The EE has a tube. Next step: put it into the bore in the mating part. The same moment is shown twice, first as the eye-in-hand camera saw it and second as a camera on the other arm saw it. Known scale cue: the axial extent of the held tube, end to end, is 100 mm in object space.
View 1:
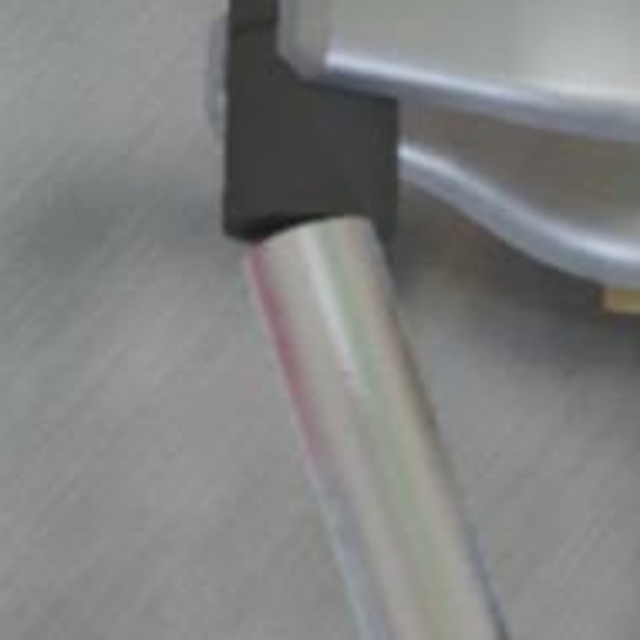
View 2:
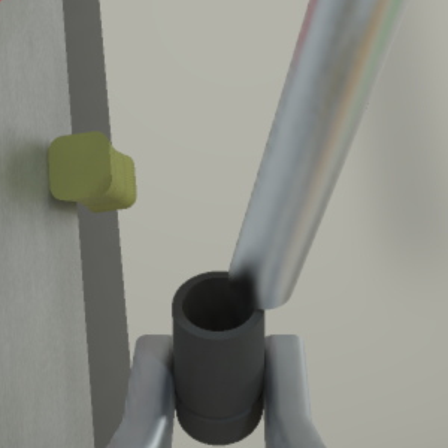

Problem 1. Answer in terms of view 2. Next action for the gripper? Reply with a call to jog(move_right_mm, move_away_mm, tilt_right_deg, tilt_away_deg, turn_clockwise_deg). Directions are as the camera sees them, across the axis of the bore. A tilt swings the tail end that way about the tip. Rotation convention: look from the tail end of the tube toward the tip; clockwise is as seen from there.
jog(-7.0, -2.9, -10, 16, 0)
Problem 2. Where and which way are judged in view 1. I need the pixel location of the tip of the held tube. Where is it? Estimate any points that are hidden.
(308, 244)
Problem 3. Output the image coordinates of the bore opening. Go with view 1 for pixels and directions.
(310, 233)
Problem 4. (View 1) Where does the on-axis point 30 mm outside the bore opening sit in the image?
(304, 574)
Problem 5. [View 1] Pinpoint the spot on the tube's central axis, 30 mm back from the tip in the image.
(420, 583)
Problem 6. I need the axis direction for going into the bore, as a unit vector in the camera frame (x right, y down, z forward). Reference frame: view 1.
[-0.02, -0.99, 0.17]
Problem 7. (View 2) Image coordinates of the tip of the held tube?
(261, 278)
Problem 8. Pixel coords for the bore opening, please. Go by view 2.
(218, 303)
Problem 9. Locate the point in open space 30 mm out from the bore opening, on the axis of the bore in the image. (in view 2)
(217, 145)
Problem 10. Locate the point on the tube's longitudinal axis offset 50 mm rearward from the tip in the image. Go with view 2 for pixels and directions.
(339, 55)
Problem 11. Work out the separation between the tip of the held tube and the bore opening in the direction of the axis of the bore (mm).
2.7 mm
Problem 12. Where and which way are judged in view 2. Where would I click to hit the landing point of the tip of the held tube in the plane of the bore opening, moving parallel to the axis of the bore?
(261, 290)
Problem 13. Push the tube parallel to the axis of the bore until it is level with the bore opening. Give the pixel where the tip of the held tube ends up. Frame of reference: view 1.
(308, 213)
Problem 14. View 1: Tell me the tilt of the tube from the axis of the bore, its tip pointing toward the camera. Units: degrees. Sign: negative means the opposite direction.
-4
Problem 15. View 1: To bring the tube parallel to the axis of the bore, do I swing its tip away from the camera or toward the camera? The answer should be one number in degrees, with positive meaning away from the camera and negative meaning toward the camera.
-4
